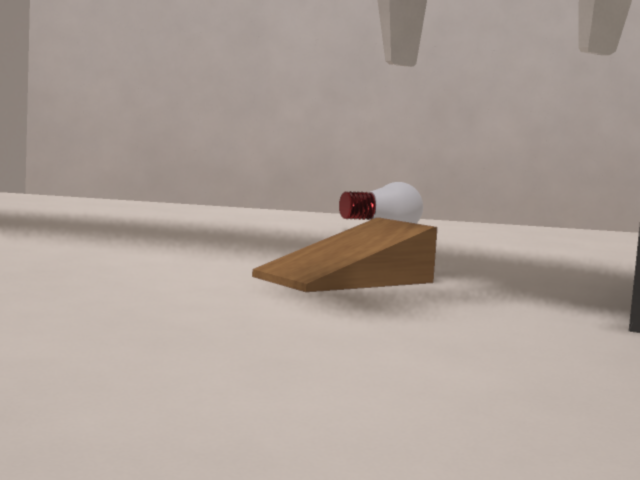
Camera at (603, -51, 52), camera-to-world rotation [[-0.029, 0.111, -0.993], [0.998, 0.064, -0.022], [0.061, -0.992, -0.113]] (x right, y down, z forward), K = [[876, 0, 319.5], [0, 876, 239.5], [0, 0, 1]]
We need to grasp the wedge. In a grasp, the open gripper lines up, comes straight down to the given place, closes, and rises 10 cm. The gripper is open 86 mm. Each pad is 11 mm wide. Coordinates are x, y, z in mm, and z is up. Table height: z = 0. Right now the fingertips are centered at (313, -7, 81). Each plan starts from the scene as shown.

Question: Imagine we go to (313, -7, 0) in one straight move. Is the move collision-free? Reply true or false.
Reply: false

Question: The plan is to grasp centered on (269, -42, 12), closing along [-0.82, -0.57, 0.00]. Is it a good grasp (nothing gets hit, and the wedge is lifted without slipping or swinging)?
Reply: Yes.

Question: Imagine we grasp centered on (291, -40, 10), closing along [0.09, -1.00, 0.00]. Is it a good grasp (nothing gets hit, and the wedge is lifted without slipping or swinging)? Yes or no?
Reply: No

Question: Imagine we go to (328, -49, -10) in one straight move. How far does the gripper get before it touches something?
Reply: About 83 mm

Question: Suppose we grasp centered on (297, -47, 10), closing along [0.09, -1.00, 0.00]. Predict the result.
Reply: A finger catches its edge, and pushes it aside.

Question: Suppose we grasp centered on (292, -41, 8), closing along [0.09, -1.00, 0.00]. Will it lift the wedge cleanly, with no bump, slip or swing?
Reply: No
